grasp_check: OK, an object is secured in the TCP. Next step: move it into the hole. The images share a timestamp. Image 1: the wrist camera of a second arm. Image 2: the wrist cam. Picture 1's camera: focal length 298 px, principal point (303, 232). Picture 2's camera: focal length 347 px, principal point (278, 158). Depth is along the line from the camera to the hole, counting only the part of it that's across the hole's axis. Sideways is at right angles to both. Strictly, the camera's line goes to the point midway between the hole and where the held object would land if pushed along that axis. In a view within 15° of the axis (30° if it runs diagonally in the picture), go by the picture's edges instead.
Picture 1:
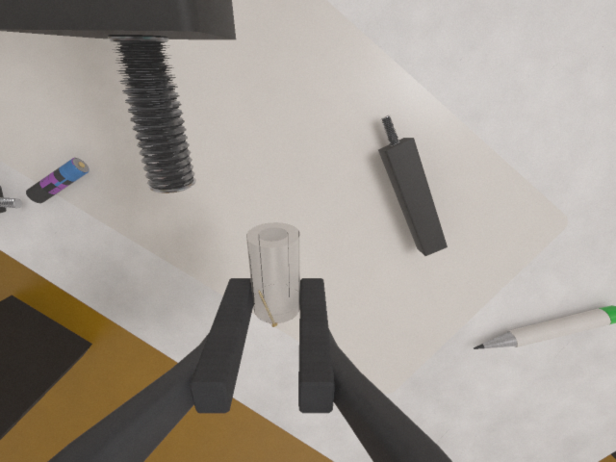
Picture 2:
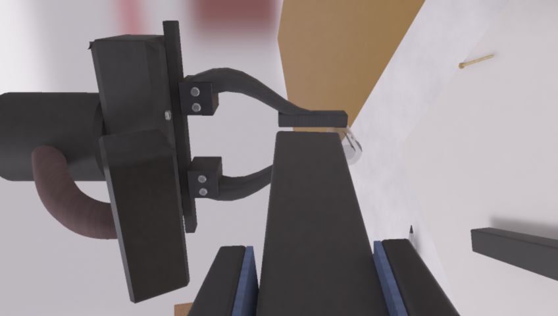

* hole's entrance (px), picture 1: (273, 234)
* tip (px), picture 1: (173, 185)
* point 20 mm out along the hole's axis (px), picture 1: (269, 164)
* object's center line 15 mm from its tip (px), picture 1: (151, 91)
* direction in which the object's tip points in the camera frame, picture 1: [-0.01, 0.86, 0.51]
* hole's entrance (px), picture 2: (347, 152)
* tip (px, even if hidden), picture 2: (305, 140)
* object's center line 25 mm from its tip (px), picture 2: (306, 164)
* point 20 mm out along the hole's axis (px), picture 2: (355, 168)
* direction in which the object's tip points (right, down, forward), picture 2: [0.05, -0.40, 0.92]
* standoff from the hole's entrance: 23 mm
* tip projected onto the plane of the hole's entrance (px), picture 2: (301, 124)
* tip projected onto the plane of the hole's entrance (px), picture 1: (194, 287)

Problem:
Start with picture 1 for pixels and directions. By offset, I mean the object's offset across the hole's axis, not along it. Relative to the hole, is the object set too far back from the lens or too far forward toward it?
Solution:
Too far forward toward the lens, 20 mm.

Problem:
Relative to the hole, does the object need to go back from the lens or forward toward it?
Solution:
Back from the lens, 20 mm.

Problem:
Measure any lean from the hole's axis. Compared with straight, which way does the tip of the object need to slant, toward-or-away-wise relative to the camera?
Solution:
Toward the camera

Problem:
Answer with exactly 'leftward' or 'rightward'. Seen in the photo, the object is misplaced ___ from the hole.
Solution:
leftward

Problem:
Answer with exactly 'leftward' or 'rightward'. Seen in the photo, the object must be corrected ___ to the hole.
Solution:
rightward

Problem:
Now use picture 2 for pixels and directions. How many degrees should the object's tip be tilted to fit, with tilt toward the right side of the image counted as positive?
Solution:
-3°

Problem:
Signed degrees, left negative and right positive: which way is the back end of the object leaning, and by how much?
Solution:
-3°

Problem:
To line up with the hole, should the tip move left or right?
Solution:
right
